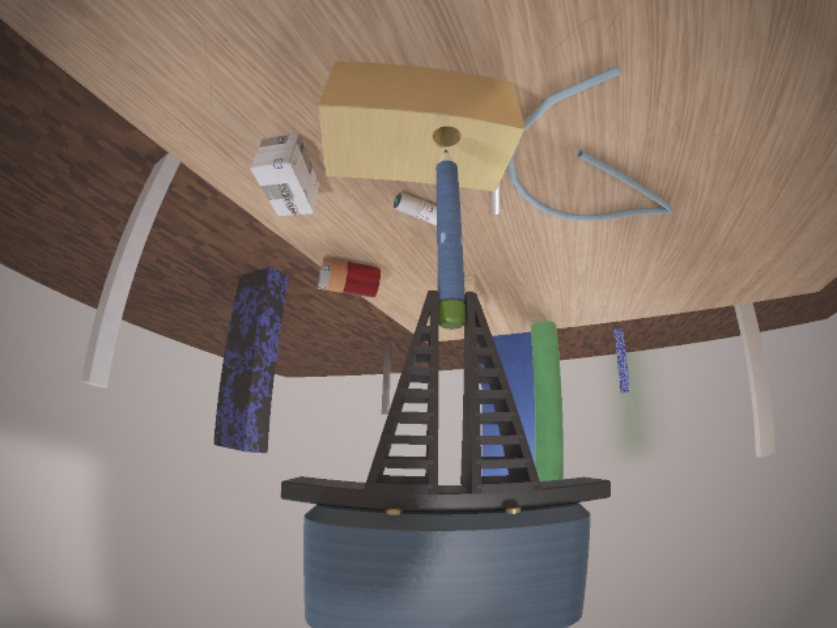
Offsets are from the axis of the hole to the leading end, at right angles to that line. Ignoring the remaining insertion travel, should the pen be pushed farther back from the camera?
Yes.
